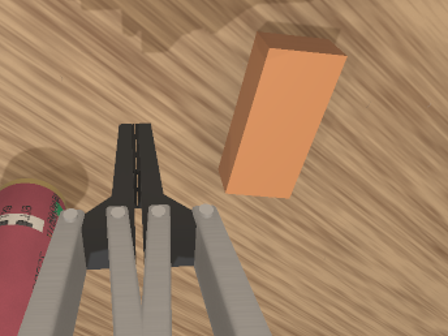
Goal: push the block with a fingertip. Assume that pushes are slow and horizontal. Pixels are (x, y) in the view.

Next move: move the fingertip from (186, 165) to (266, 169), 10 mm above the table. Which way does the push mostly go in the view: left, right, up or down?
right

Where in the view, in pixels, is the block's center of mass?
(274, 120)

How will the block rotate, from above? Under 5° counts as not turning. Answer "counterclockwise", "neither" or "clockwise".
counterclockwise
